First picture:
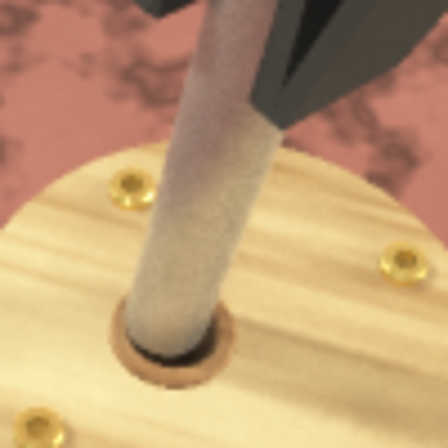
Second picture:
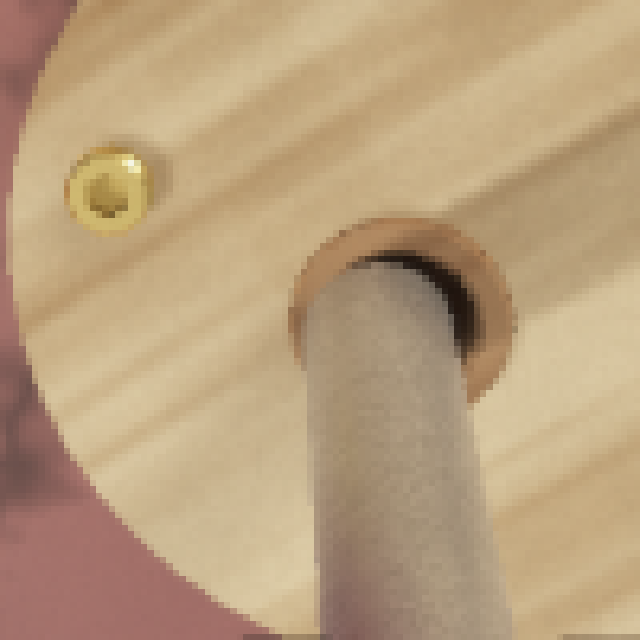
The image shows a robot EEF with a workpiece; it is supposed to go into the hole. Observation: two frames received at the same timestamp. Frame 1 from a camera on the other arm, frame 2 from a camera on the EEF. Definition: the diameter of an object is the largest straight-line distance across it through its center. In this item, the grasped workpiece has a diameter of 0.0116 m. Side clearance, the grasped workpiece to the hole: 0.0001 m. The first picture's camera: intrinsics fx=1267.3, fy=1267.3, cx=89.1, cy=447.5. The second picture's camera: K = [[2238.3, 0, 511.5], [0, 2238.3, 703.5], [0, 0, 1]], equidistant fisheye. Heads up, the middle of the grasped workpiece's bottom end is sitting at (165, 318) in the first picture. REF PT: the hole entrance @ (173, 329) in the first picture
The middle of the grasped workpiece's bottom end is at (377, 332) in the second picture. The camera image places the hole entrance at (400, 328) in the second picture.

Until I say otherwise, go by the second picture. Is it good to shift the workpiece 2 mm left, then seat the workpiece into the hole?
No. That move goes the wrong way. Tilt the workpiece's tail end 6° left, pivoting on its tip. Shift the workpiece 2 mm right. Then slide it straight in.
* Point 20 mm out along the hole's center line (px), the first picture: (188, 242)
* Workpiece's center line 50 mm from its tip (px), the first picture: (243, 83)
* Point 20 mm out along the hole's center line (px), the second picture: (388, 439)
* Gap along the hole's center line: 1 mm
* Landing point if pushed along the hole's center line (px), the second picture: (378, 329)
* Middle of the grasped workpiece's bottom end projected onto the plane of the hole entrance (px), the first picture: (164, 321)

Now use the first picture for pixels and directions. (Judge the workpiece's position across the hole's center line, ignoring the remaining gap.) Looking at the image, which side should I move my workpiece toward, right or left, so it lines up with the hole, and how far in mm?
Right, 1 mm

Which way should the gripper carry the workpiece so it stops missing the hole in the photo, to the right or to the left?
It should carry it to the right.

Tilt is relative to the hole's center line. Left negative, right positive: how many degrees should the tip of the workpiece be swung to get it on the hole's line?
5°

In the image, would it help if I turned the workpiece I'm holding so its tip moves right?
Yes
